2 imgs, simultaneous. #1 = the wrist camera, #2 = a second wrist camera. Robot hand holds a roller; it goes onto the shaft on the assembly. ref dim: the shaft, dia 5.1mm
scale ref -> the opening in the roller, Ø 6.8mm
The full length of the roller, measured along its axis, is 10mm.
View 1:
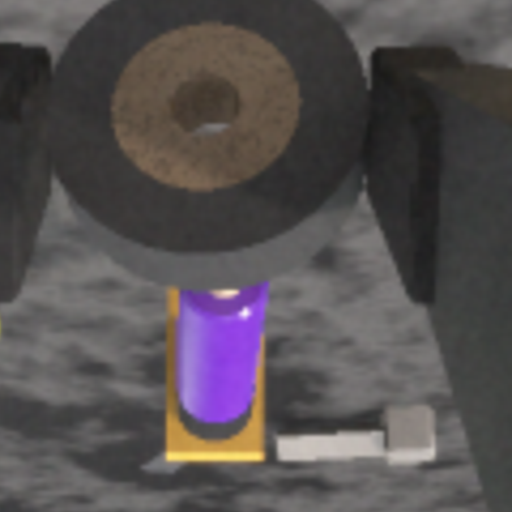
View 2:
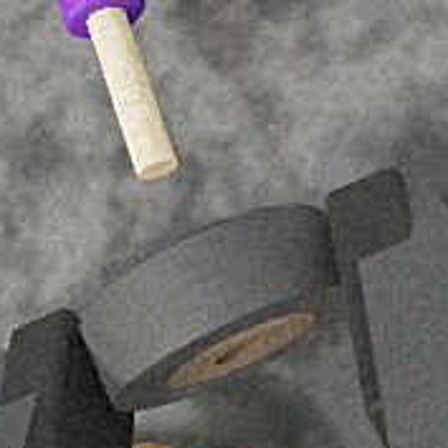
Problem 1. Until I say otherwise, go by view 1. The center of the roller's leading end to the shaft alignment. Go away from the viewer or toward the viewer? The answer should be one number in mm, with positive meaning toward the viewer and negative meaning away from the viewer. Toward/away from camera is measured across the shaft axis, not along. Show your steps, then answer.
View 1: leading end at (215, 151), shaft at (228, 200)
View 2: leading end at (204, 271), shaft at (157, 170)
Let g be the gap along the axis, d the offset away from view 1's camera, and s the offset to the right in view 1
s ≈ -1.7 mm
In view 1 it looks 4.9 mm out along the axis: 0.43 g + 0.9 d + 0.01 s = 4.9
In view 2 it looks 12.9 mm out along the axis: 0.93 g + 0.35 d + 0.09 s = 12.9
Solving: g = 14.6 mm, d = -1.5 mm
Answer: -1.5
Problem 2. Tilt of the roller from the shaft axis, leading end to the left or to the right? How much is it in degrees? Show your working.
Leading end at (215, 151)
10 mm back along its center line: (205, 106)
If it were straight, that would be at (217, 105)
The difference has a component of 11.3 px to the left
At about 10.28 px/mm, that's 11.3 / 10.28 = 1.1 mm
Its back end leans asin(1.1 / 10) = 6° that way, so its leading end points to the right
Answer: 6° right
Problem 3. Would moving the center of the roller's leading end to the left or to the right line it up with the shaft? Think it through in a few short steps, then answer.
Leading end at (215, 151), shaft at (228, 200)
Gap along the axis ≈ 14.5 mm
Pushed straight on, it lands at (212, 211)
Its miss has a component of 15.7 px to the left
Scale that way ≈ 9.06 px/mm
Offset = 15.7 / 9.06 = 1.7 mm
Answer: right
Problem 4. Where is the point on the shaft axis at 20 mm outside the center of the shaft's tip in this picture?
(234, 115)
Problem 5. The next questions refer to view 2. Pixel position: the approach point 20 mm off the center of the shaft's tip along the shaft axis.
(209, 322)
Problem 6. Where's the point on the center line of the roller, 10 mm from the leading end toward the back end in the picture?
(239, 347)
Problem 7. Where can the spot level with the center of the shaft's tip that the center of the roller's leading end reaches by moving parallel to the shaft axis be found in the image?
(166, 161)
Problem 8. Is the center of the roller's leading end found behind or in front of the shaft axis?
in front
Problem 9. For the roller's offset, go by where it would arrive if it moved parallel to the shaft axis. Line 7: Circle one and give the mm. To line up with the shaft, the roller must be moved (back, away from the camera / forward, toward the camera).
Back, away from the camera, 1.8 mm
